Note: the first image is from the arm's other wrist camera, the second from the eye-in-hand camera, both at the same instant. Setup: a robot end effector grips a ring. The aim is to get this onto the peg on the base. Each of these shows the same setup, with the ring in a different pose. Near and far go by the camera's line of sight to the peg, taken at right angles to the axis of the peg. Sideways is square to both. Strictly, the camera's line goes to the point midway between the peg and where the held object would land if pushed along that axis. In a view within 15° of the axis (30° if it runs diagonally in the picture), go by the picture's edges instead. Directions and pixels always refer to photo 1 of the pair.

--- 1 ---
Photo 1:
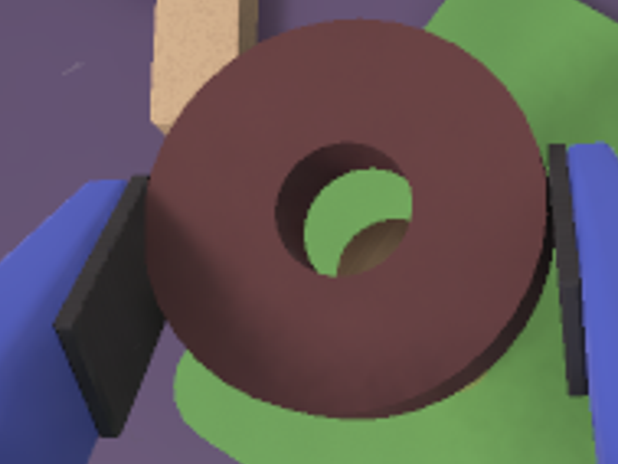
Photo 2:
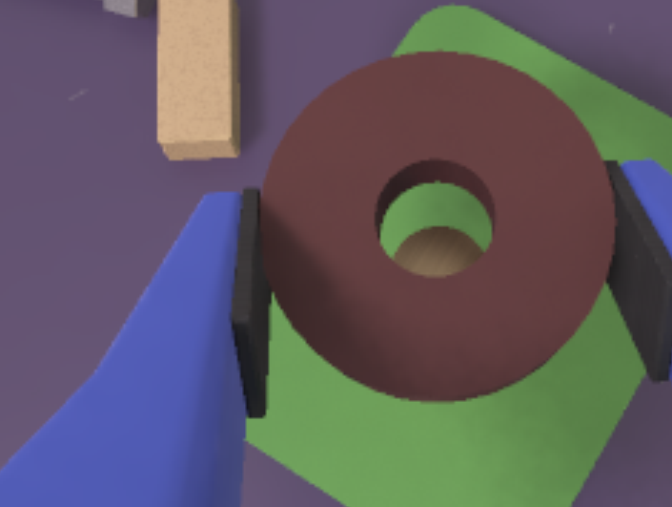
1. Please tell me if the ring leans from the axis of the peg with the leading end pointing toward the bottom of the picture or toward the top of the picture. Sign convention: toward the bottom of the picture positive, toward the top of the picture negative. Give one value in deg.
-3
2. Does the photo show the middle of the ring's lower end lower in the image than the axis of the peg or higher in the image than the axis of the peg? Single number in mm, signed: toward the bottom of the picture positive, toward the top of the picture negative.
-2.2
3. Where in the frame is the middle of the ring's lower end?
[367, 230]

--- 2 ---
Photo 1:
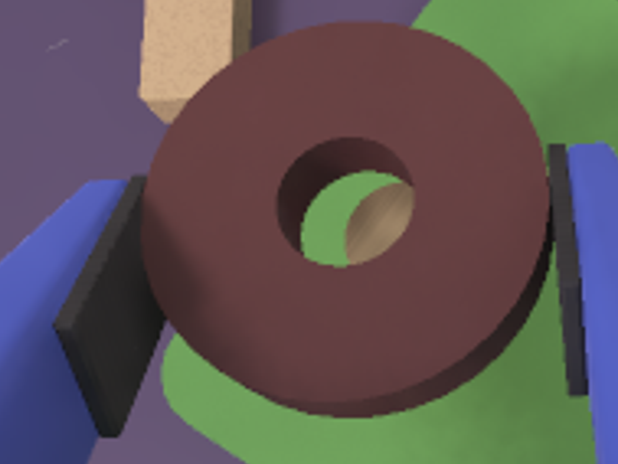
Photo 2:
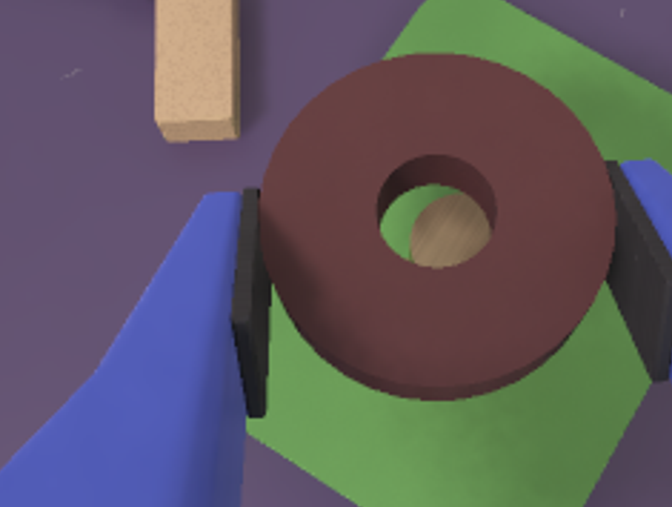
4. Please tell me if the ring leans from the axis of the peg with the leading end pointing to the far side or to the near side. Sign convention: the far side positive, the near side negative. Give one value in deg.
-3
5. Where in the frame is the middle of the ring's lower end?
[365, 231]

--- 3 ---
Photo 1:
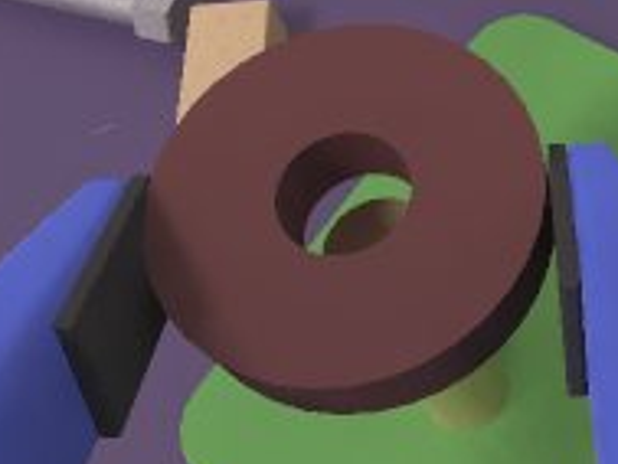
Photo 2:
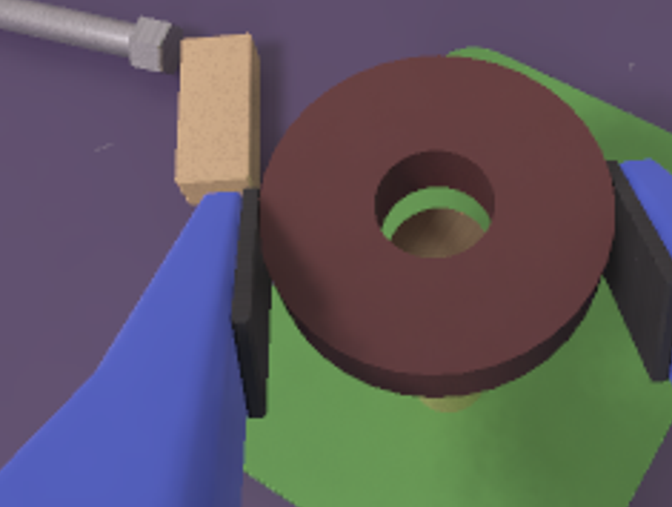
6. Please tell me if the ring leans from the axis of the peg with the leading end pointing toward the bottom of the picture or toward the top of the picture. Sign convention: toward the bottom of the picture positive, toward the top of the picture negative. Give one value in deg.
0
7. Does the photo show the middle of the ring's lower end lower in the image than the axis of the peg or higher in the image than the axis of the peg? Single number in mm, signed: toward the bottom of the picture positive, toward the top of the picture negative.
0.0
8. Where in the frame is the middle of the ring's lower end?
[367, 231]

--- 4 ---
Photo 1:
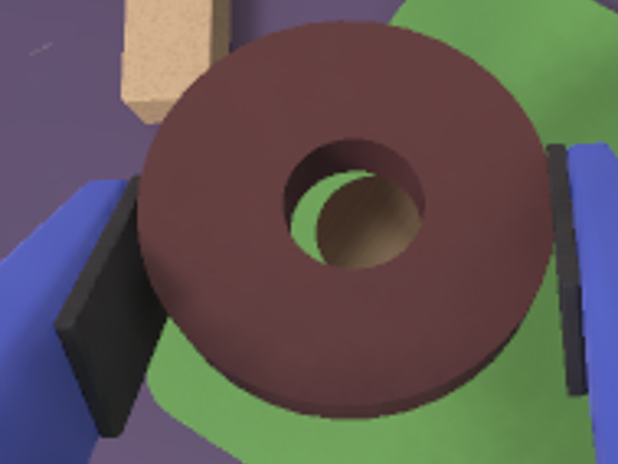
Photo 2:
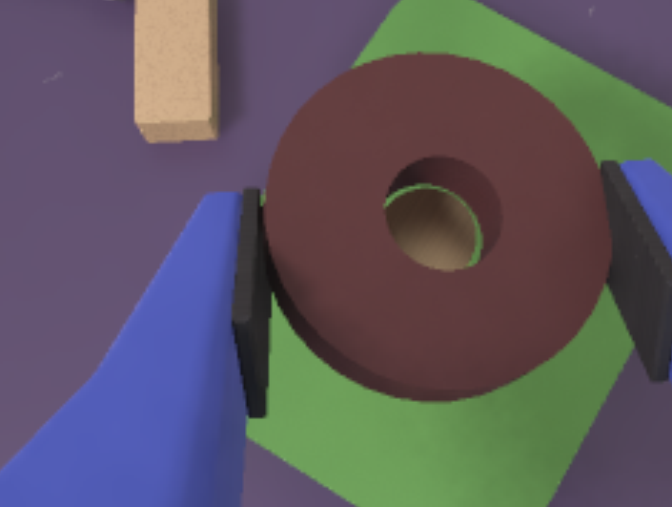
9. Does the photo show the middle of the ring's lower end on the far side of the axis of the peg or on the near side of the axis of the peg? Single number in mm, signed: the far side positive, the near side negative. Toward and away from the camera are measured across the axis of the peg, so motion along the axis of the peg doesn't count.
-2.4
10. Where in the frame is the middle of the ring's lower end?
[357, 231]

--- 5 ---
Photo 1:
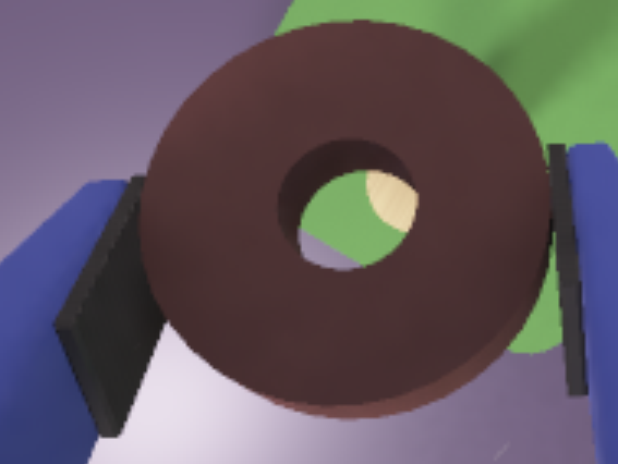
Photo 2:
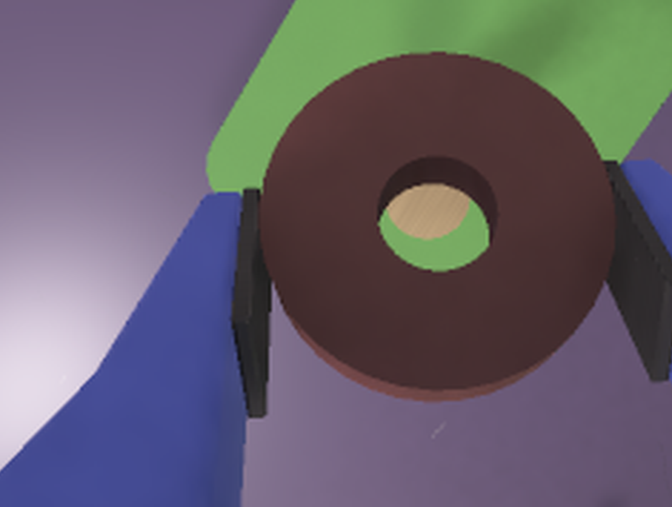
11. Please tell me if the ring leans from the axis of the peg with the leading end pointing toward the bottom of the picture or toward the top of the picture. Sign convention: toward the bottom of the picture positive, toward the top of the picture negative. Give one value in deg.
32
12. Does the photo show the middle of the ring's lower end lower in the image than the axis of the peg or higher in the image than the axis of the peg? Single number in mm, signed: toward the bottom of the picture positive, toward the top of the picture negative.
-1.6
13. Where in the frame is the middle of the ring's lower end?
[364, 230]
